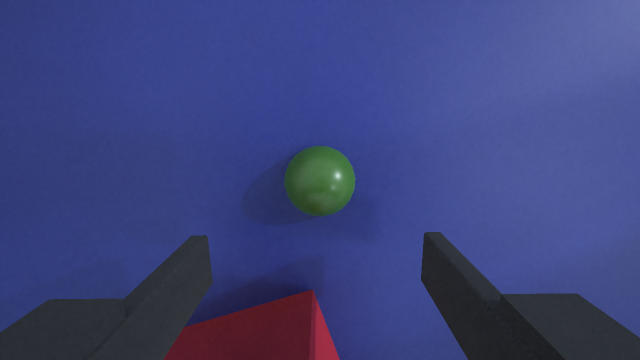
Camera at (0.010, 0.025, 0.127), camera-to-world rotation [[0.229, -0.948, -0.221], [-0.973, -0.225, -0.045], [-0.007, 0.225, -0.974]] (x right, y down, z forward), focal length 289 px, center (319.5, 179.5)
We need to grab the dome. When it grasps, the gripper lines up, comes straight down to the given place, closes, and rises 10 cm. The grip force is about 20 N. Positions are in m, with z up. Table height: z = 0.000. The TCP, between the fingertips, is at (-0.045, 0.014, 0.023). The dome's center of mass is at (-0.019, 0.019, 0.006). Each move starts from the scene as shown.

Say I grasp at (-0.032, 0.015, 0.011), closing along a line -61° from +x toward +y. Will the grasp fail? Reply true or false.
true

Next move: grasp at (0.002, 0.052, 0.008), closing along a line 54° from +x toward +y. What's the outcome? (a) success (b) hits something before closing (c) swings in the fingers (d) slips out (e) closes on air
b
